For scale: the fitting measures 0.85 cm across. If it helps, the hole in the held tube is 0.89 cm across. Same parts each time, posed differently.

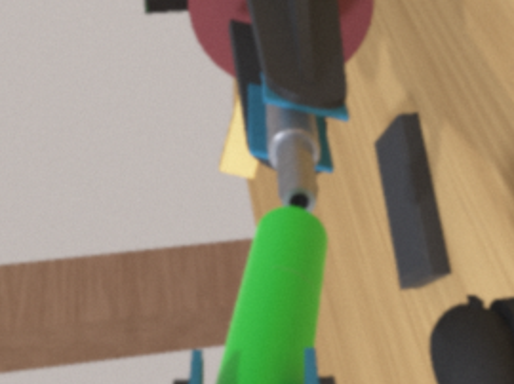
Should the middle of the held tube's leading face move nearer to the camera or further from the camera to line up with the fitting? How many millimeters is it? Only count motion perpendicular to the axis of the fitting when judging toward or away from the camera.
Nearer, 0.4 mm

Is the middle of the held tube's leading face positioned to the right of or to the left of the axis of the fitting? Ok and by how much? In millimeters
Left, 2.1 mm

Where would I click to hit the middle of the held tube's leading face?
(291, 237)

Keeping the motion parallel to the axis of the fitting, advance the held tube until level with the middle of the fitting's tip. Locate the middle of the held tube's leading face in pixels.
(289, 205)

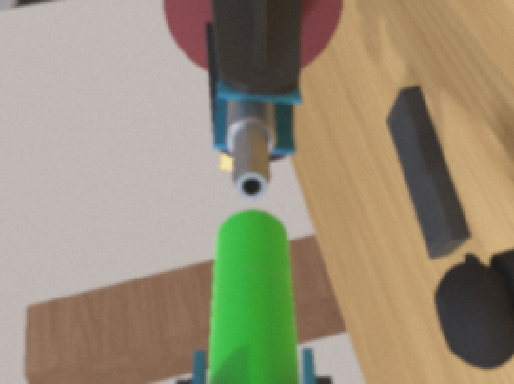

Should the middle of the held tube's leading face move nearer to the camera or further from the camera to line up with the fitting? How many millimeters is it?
0.0 mm

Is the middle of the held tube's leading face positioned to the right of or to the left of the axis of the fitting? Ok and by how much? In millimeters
0.0 mm

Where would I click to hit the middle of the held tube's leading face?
(252, 240)

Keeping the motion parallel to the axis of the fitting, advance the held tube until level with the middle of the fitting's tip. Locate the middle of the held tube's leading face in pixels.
(251, 186)

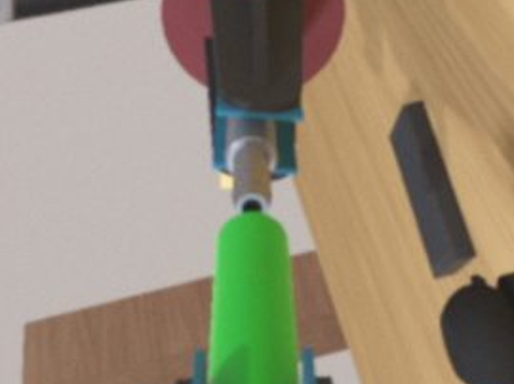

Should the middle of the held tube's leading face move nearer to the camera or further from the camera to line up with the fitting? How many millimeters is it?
0.0 mm

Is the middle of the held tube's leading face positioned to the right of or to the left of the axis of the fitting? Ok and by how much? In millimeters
Left, 0.1 mm

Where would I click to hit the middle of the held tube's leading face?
(252, 243)

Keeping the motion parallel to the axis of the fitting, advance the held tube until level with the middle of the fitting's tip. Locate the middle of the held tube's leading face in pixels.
(251, 208)

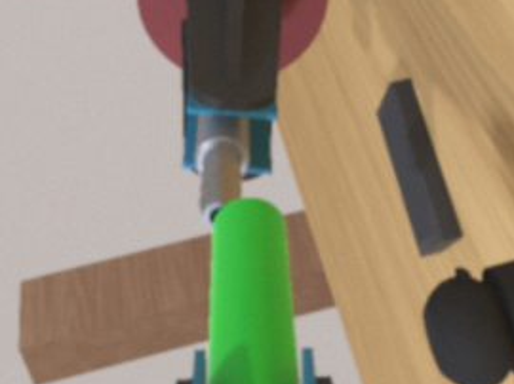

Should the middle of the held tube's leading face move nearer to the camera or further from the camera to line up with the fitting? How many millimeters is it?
Nearer, 0.3 mm

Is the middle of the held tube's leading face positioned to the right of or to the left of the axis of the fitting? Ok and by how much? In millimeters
Right, 5.6 mm

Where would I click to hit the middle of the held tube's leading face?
(249, 227)

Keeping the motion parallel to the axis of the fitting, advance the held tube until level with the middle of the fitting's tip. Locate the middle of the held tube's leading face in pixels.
(249, 218)

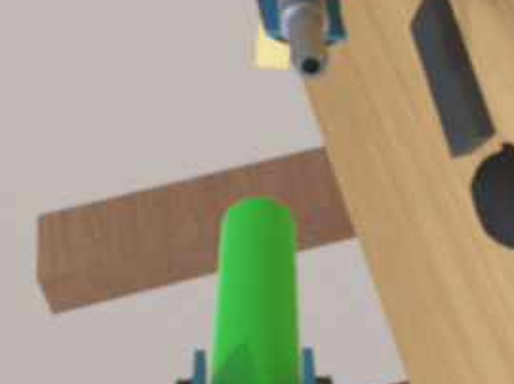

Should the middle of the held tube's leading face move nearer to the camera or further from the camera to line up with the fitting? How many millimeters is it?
Nearer, 17.8 mm

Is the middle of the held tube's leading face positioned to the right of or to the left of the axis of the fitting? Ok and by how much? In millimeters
Left, 13.1 mm

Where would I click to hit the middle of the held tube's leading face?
(258, 227)

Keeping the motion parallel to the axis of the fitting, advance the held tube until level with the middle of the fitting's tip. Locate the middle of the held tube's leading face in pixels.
(256, 142)

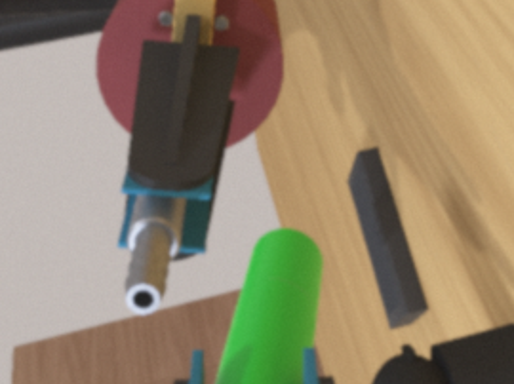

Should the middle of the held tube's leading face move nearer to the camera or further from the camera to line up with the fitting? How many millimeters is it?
Further, 12.3 mm

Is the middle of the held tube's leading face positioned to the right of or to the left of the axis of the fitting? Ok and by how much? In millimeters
Right, 27.5 mm

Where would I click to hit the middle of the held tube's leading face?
(287, 261)

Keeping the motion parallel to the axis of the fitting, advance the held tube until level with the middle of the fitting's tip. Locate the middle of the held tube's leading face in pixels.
(286, 249)

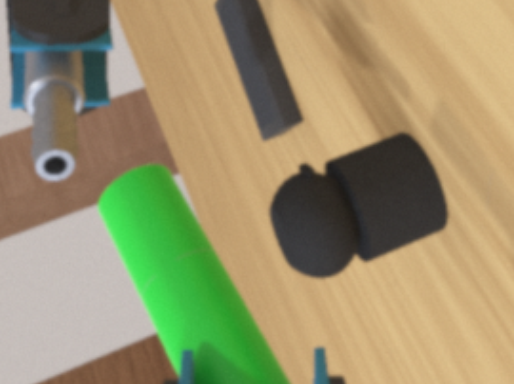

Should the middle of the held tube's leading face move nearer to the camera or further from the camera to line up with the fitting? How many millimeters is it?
Nearer, 2.1 mm

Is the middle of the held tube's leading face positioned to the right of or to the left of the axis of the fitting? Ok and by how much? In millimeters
Right, 13.4 mm

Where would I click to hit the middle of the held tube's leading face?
(134, 190)

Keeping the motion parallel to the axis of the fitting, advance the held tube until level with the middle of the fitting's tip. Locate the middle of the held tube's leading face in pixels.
(131, 165)

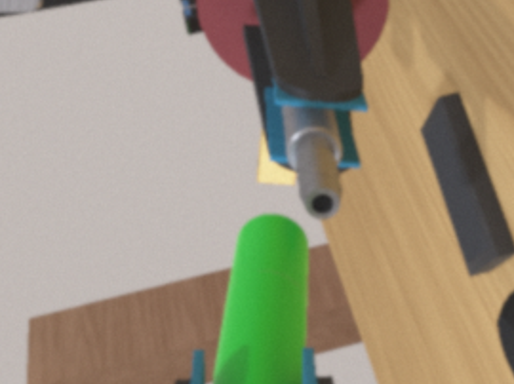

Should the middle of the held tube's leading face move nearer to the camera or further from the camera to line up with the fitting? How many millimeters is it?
Nearer, 7.3 mm

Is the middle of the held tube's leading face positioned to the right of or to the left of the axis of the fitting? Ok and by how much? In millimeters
Left, 10.3 mm

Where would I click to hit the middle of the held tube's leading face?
(272, 245)

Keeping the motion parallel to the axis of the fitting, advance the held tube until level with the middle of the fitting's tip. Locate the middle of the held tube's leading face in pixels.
(272, 243)
